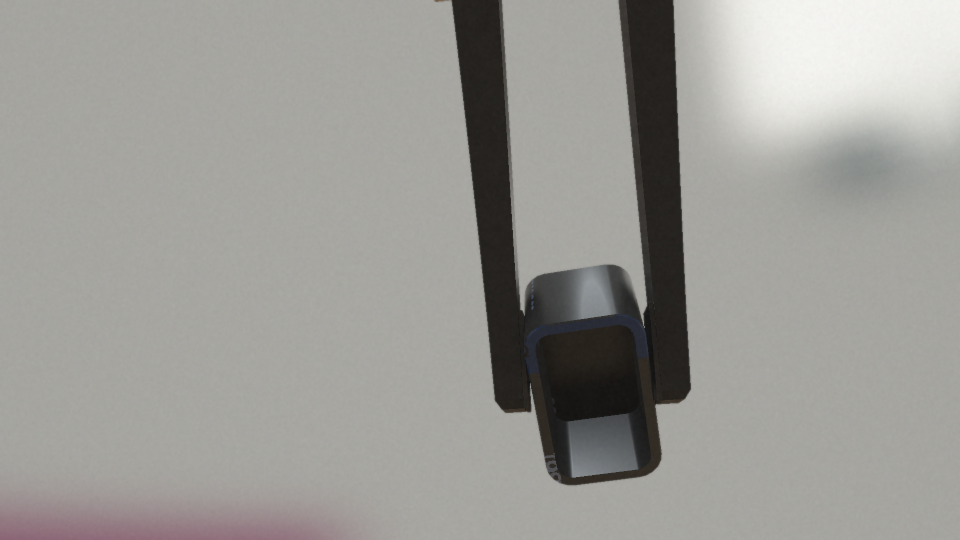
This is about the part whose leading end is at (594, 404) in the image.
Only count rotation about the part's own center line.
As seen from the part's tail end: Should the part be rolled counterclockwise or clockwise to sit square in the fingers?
counterclockwise
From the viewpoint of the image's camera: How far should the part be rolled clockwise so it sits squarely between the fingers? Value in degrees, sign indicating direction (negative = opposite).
5
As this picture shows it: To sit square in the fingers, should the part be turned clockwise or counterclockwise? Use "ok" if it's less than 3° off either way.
clockwise
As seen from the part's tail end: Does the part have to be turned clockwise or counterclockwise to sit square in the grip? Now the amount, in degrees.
counterclockwise, 5°
